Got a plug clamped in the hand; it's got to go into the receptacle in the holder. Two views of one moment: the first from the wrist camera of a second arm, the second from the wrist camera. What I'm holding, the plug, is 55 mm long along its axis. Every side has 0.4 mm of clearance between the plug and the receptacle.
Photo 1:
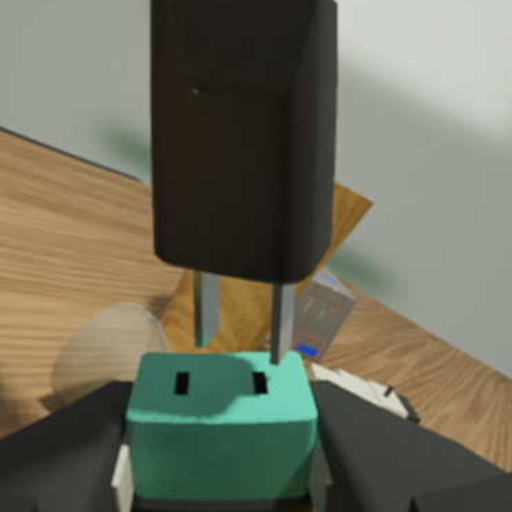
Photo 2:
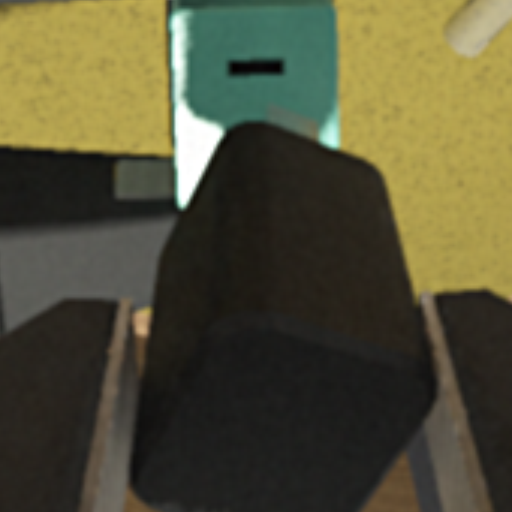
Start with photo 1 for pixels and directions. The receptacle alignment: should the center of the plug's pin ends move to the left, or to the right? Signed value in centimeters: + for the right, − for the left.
-0.35
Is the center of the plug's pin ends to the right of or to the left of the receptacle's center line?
right
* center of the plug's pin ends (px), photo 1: (242,348)
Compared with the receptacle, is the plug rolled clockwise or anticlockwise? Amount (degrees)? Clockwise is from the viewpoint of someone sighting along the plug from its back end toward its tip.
25.2° clockwise
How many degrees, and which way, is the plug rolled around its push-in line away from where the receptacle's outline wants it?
25.2° clockwise.
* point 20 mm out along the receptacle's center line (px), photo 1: (221,274)
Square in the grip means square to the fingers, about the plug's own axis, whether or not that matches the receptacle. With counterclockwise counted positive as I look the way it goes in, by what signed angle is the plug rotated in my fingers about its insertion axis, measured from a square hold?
-25.2°
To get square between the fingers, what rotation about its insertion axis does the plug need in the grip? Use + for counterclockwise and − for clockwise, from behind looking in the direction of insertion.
25.2°
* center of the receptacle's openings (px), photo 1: (221,383)
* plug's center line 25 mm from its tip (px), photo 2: (272,262)
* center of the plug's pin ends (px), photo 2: (268,158)
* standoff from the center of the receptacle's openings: 0.61 cm
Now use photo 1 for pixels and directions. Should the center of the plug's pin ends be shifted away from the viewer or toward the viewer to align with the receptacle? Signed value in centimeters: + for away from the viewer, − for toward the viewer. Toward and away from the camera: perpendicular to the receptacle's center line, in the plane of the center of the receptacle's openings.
-0.13
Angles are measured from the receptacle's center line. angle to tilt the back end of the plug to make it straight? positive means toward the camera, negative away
-2.1°
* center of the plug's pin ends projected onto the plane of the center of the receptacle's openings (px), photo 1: (242,379)
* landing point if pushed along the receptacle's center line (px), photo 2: (266,137)
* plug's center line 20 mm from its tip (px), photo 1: (245,235)
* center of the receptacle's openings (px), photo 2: (256,113)
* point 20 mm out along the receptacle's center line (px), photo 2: (264,184)
